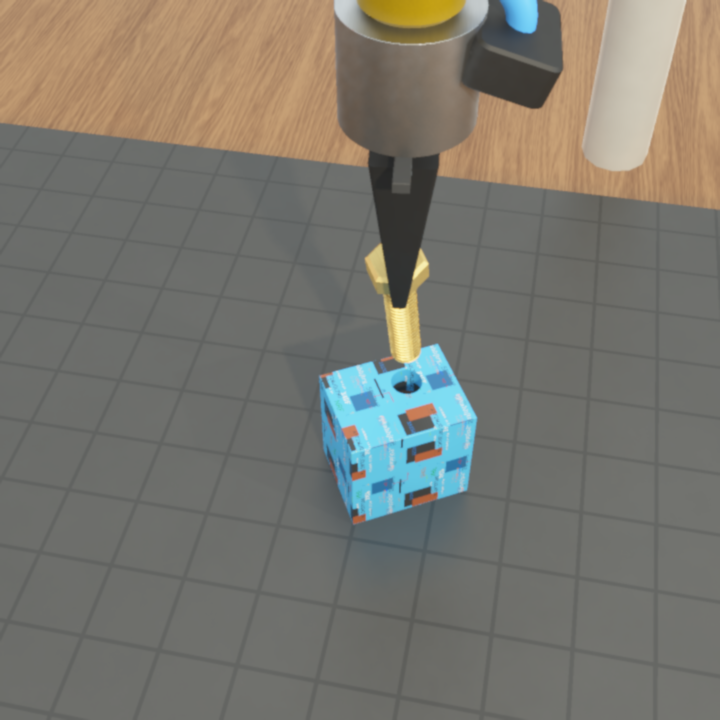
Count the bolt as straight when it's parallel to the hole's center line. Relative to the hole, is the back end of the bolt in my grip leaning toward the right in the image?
No

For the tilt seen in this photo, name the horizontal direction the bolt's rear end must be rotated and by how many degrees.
Right, 5°

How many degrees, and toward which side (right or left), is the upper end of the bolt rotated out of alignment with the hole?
5° to the left

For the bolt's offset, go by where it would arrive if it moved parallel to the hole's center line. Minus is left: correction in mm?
1 mm

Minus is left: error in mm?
-1 mm

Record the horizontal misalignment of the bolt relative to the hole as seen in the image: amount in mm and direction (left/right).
1 mm left

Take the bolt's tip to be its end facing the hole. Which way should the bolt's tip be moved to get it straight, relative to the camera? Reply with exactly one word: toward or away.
toward
